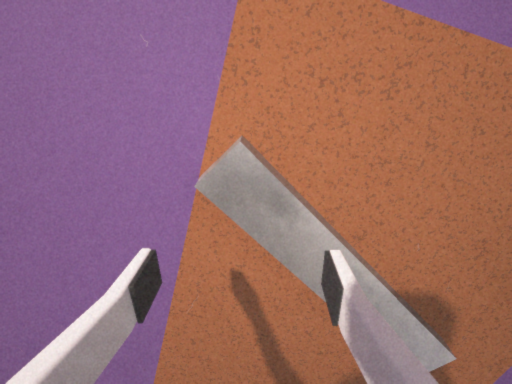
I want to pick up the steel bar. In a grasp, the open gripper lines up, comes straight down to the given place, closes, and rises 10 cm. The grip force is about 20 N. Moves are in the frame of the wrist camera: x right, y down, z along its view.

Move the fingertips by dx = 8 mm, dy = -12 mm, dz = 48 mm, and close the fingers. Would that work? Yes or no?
No

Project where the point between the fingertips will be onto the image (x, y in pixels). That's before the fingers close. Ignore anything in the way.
(257, 225)
